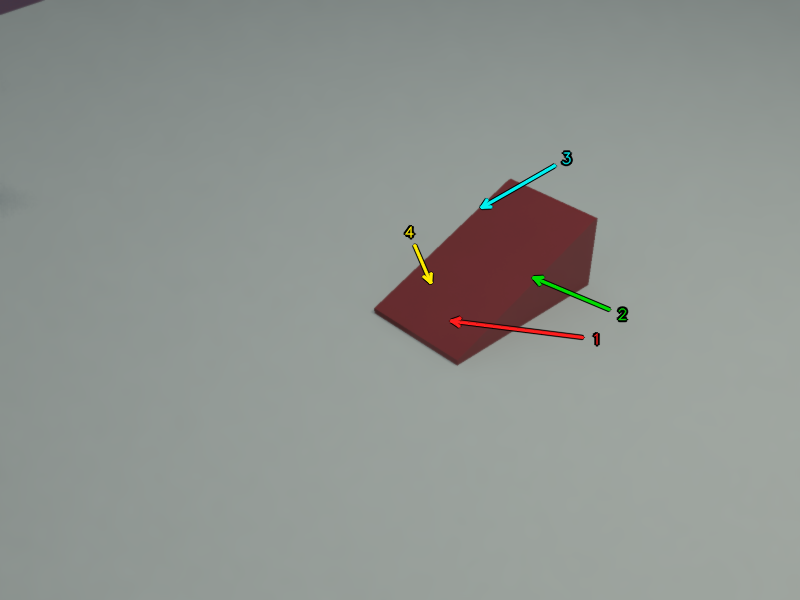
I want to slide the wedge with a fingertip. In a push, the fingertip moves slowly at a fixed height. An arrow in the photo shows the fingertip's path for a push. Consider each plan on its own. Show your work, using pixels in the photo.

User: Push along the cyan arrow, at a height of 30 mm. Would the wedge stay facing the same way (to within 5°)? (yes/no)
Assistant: Center of mass: [503, 265]
Path: [554, 165] to [481, 207]
Looking along the push, its line passes 26 mm right of the center of mass.
Pushing on the right turns it counterclockwise.
Answer: no

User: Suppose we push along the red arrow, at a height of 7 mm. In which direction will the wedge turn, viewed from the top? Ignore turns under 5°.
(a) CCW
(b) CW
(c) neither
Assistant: Center of mass: [503, 265]
Path: [582, 337] to [451, 321]
Looking along the push, its line passes 42 mm left of the center of mass.
Pushing on the left turns it clockwise.
Answer: b
